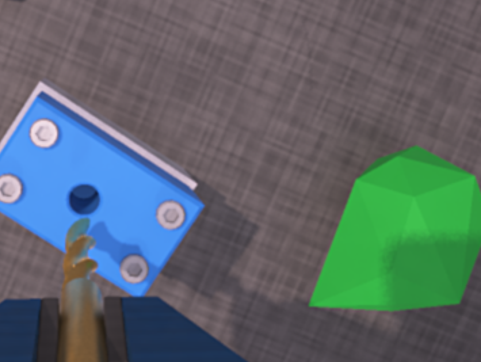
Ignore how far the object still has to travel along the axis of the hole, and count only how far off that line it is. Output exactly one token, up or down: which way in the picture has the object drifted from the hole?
down
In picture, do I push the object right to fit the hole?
Yes
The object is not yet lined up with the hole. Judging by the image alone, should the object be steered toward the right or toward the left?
Toward the right
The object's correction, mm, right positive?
0.9 mm
